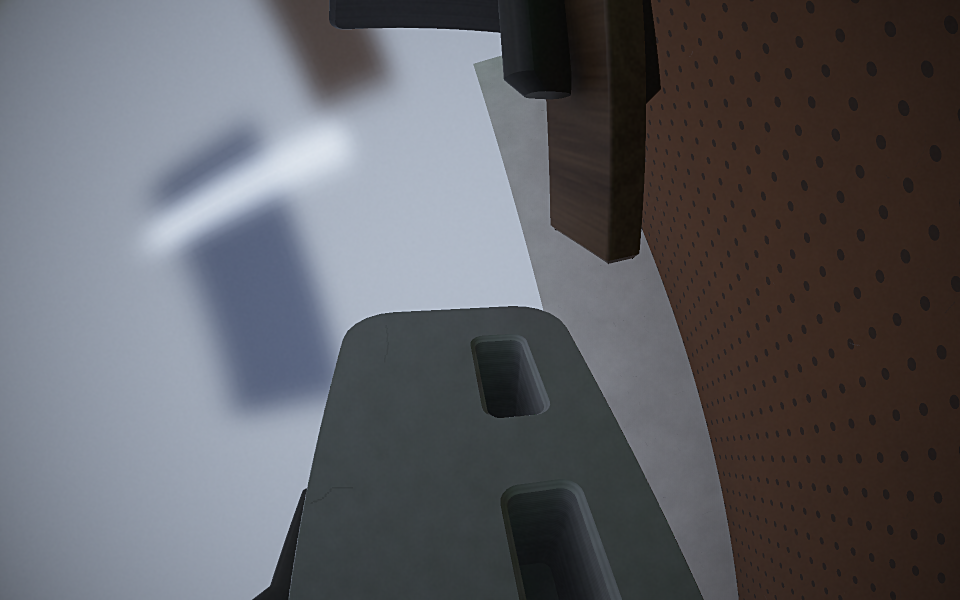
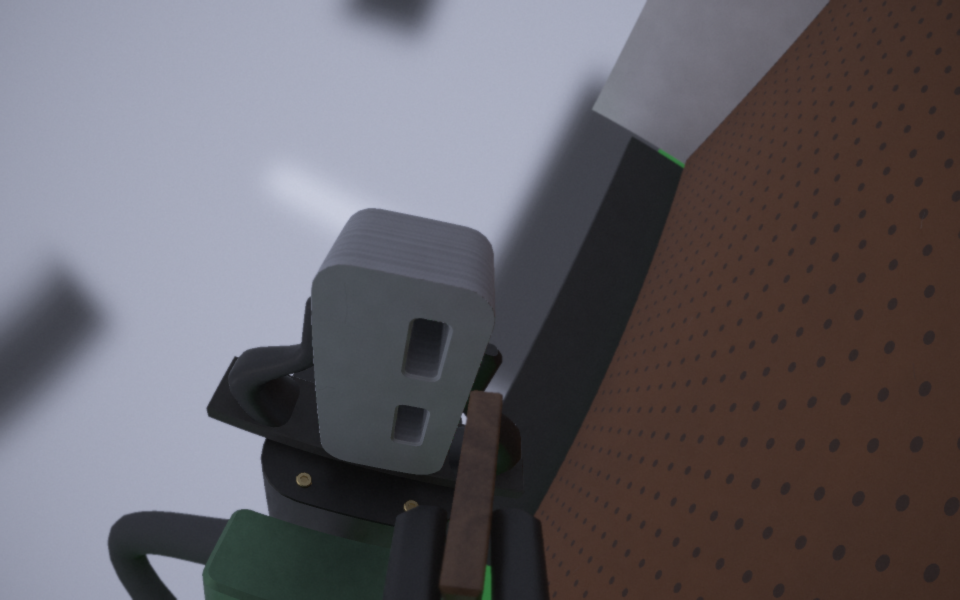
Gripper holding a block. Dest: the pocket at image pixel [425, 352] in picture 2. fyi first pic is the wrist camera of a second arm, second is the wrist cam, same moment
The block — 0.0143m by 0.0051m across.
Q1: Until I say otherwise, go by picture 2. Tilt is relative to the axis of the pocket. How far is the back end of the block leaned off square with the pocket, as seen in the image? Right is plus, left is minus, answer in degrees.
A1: -5°
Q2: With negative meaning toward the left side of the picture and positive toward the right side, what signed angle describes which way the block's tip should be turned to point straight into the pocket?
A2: -5°
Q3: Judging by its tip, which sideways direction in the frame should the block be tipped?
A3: Left
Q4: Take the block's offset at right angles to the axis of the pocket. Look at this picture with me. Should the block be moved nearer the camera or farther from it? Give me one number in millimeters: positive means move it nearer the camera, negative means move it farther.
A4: -2.6 mm
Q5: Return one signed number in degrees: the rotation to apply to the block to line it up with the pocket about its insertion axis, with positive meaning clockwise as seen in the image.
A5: 12
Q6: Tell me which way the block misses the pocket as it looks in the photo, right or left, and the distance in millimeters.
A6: Right, 11.8 millimeters
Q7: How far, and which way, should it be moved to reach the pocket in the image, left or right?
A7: 11.8 mm left
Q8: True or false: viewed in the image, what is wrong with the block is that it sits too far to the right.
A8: True
